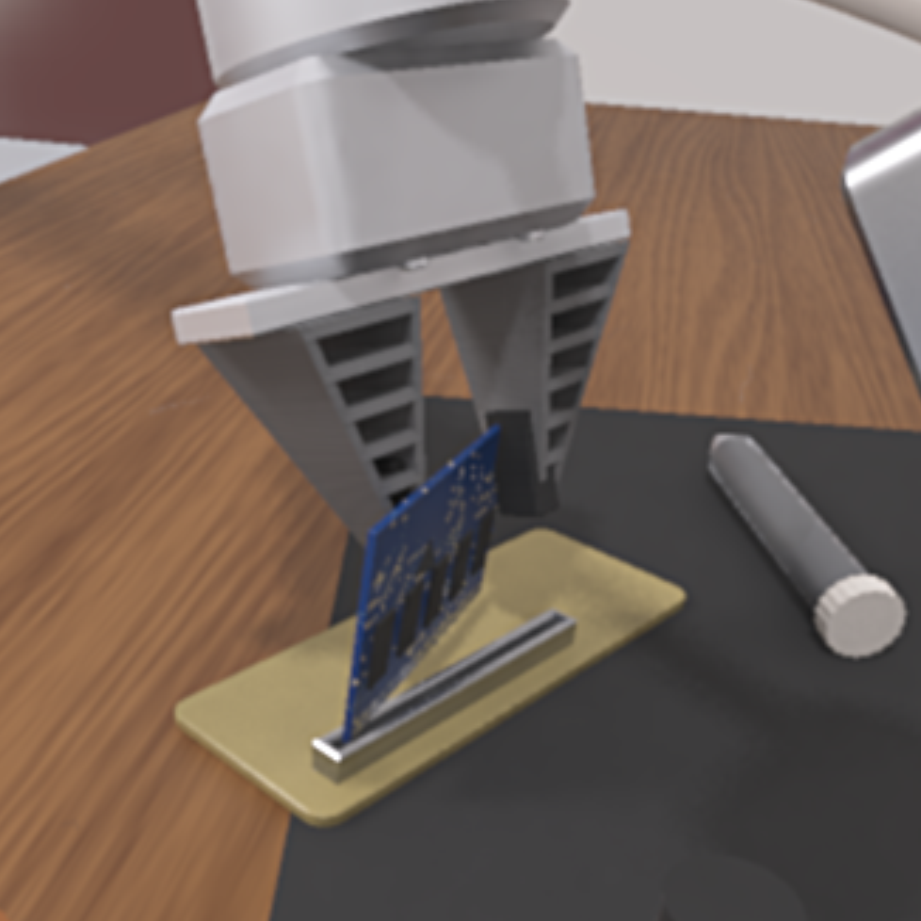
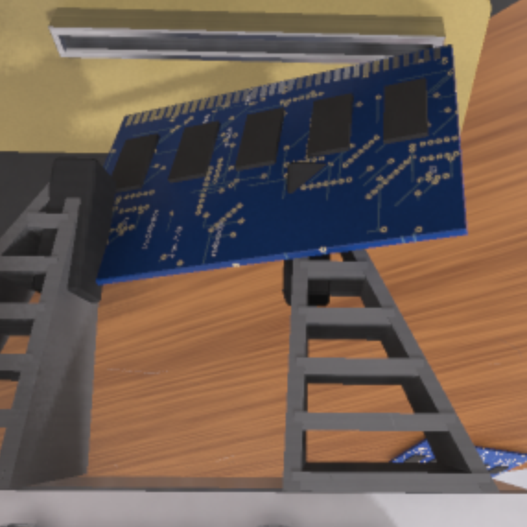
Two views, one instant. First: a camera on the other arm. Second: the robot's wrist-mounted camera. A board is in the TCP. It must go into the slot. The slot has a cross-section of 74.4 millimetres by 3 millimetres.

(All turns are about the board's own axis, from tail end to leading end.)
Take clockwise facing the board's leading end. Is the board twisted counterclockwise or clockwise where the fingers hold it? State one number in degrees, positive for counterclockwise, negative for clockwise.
-19.3
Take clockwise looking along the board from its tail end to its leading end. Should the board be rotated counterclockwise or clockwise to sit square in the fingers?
Clockwise
